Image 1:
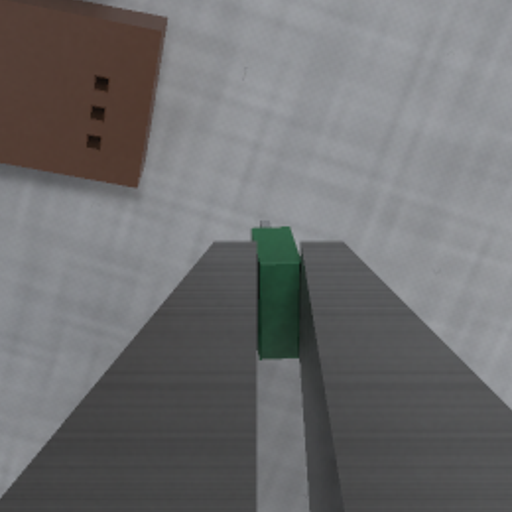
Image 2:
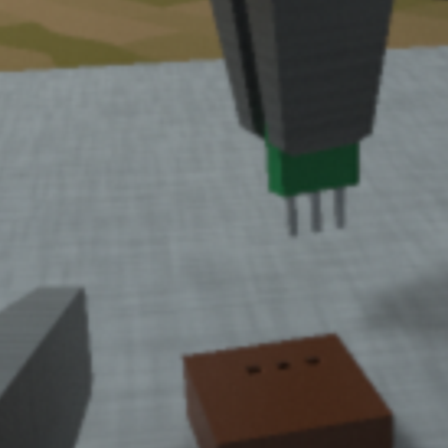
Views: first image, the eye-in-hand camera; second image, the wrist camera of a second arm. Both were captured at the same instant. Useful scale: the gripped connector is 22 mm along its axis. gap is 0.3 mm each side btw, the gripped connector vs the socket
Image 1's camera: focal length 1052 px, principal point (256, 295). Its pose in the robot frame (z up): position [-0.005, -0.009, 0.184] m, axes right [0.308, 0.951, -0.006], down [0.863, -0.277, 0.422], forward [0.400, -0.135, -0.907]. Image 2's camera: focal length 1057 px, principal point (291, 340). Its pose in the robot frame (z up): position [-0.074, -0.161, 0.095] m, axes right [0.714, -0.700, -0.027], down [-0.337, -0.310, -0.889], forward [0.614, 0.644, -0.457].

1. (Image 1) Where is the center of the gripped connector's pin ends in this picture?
(264, 252)
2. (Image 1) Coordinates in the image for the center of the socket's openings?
(97, 114)
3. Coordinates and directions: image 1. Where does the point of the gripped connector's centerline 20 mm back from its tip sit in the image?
(278, 306)
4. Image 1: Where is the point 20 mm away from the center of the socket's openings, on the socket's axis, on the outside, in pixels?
(78, 149)
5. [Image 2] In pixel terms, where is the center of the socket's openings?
(284, 364)
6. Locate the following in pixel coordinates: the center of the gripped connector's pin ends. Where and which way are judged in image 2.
(316, 231)
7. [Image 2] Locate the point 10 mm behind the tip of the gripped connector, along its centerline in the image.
(314, 179)
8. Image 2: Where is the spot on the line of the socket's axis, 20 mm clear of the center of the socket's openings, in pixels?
(280, 252)
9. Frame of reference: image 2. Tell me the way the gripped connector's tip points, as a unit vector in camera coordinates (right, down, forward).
[0.05, 0.93, 0.36]
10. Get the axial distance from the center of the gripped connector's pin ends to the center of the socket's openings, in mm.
9.9 mm
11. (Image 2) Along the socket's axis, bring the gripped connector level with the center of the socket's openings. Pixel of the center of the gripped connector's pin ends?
(317, 279)
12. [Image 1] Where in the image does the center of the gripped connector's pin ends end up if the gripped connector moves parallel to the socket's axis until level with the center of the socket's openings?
(264, 231)
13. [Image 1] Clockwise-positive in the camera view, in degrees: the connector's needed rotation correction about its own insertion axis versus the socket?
11°
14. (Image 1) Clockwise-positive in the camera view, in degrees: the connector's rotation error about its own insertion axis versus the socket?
-11°
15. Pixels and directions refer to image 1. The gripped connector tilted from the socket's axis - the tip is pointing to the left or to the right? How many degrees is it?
Left, 6°
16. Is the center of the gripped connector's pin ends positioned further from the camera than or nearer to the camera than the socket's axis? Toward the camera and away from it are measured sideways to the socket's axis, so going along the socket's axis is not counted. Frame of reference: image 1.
Further
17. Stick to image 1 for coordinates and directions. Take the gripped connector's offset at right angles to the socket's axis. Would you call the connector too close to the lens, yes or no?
No
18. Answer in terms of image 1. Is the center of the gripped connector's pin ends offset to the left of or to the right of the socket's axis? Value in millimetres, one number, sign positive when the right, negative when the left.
32.1
